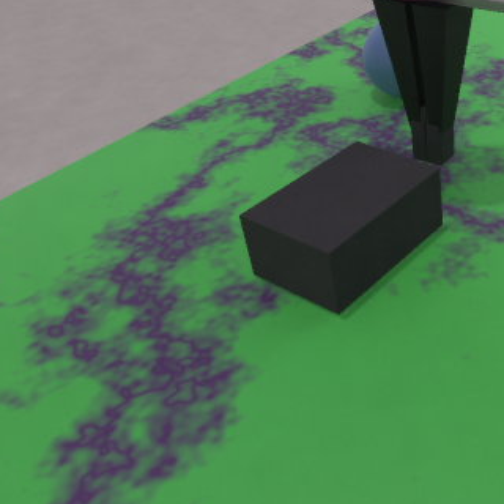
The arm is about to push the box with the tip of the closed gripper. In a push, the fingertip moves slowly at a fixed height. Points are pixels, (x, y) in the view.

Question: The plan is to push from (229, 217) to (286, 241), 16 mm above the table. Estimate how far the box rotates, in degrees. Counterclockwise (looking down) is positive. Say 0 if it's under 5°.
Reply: 21
